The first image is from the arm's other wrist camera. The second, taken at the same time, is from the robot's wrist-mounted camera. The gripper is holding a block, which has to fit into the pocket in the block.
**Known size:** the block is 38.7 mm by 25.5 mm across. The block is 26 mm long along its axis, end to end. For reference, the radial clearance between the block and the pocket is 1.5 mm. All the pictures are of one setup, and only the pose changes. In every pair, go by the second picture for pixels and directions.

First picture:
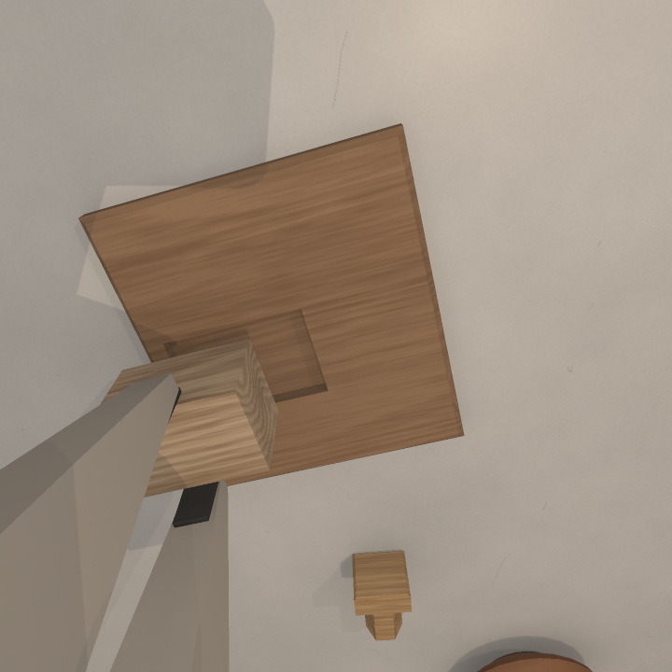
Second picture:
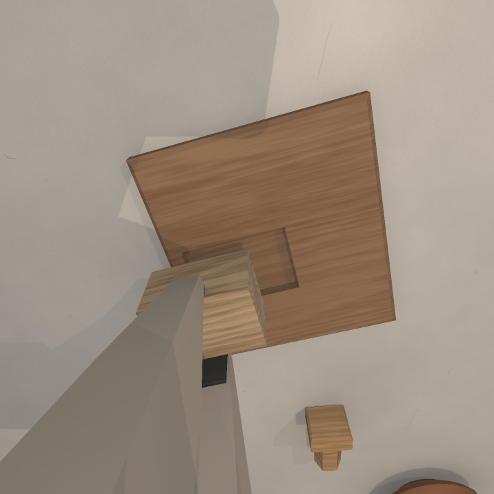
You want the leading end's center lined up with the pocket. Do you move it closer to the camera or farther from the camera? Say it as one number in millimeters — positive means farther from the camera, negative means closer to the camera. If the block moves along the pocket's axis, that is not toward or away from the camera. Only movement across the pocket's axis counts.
-7

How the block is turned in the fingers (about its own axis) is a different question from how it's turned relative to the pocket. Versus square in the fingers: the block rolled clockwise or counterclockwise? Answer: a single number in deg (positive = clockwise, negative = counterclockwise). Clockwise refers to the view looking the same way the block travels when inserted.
0

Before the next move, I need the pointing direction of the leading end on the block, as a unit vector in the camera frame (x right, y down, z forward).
[-0.01, -0.48, 0.88]

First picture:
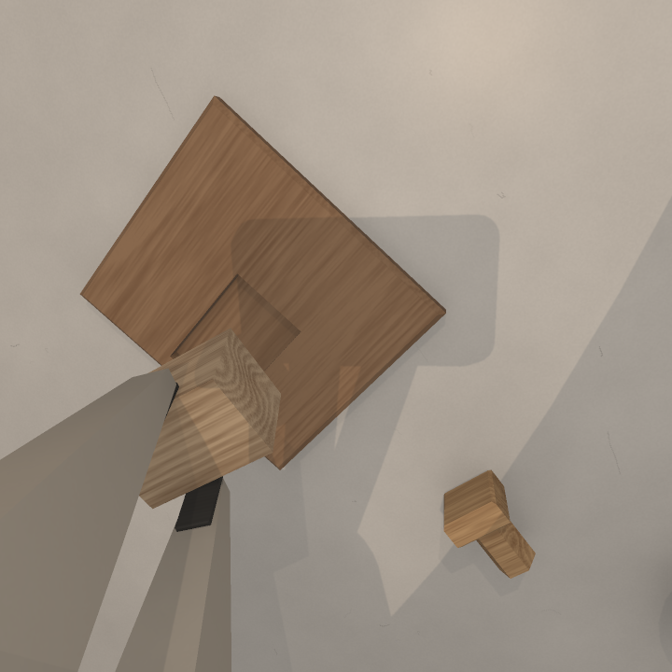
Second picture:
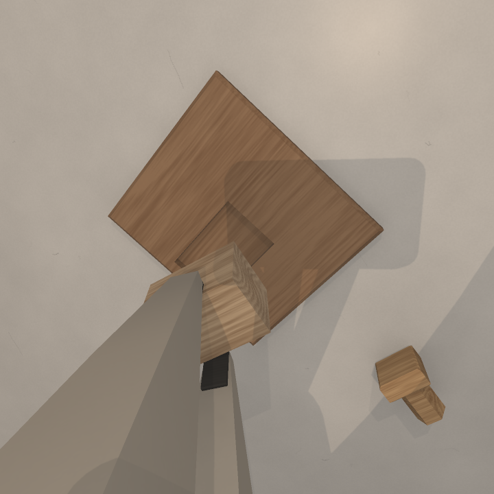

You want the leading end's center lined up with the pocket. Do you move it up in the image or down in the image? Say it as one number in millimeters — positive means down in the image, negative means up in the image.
-4

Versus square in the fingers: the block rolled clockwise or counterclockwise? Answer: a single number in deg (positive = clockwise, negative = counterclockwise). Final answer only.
-15

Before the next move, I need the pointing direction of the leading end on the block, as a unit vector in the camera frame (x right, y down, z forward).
[-0.01, -0.48, 0.88]

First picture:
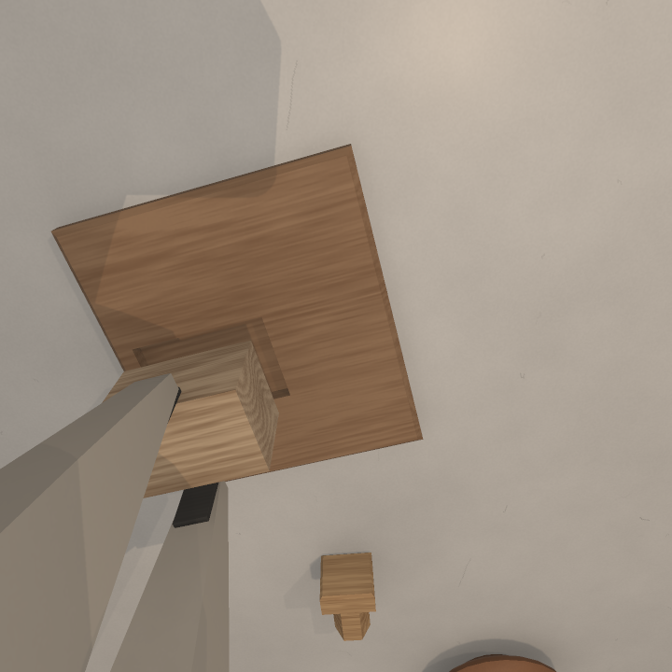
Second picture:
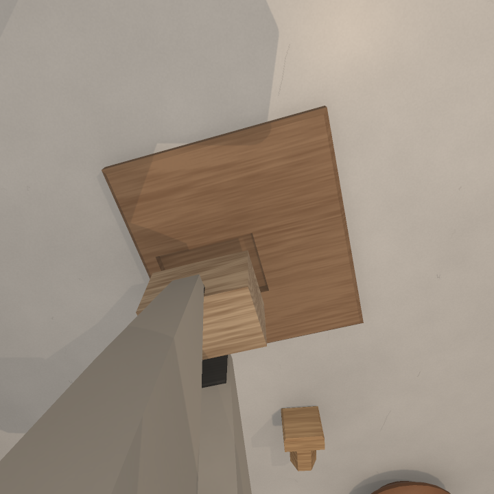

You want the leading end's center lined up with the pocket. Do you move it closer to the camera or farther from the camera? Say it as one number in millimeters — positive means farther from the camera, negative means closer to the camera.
-1

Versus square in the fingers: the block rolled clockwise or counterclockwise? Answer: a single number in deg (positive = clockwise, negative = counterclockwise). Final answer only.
0

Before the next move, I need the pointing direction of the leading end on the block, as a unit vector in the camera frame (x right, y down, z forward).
[0.00, -0.45, 0.89]

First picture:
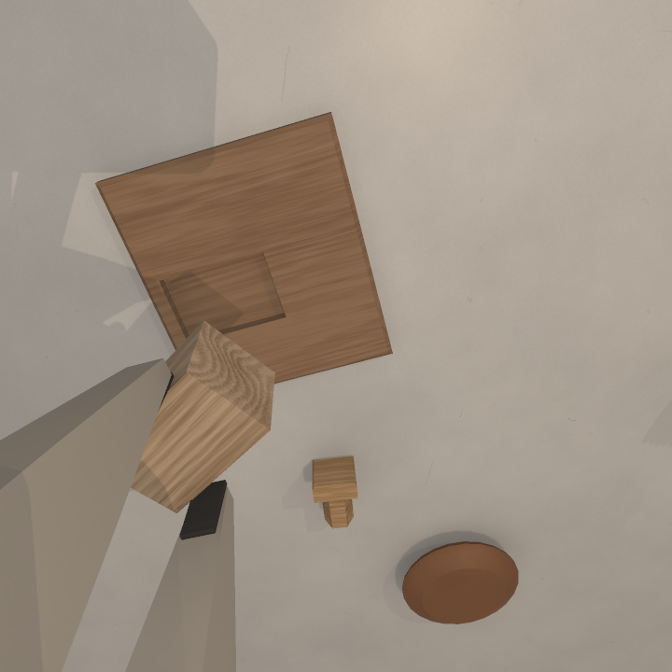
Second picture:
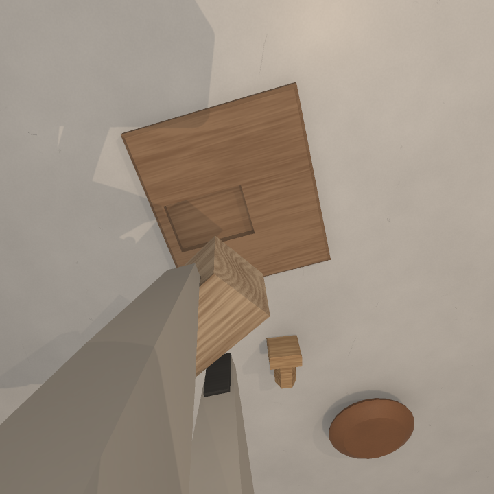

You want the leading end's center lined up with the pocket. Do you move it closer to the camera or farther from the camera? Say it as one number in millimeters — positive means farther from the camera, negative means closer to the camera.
-3

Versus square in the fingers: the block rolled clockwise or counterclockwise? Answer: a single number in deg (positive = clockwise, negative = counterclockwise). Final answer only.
-31

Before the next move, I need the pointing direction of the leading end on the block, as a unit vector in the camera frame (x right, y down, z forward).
[-0.06, -0.49, 0.87]
